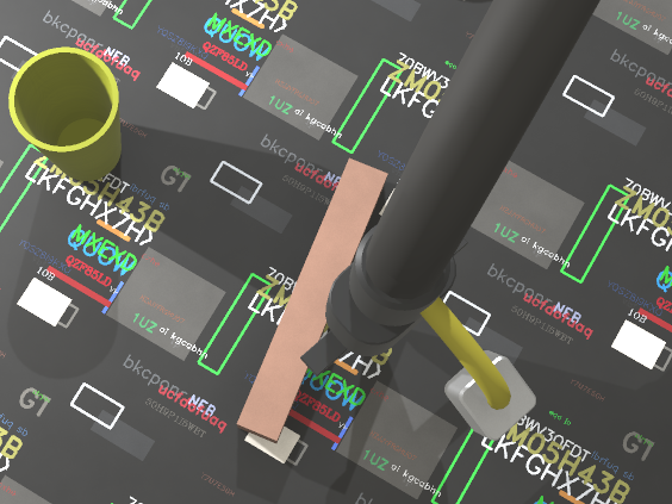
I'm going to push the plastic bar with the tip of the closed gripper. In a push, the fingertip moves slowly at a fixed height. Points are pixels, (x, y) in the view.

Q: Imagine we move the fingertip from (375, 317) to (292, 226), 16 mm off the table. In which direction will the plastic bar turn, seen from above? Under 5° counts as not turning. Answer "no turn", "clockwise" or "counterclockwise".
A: counterclockwise
